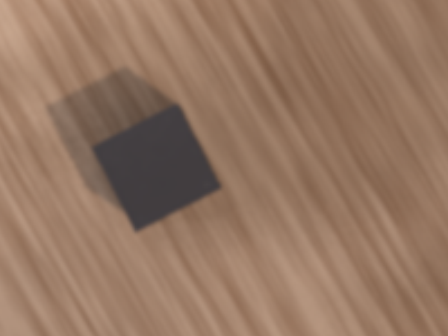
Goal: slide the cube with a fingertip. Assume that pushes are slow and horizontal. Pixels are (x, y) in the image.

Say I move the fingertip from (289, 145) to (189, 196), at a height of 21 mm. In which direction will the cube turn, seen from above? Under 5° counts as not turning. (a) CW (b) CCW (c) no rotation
a
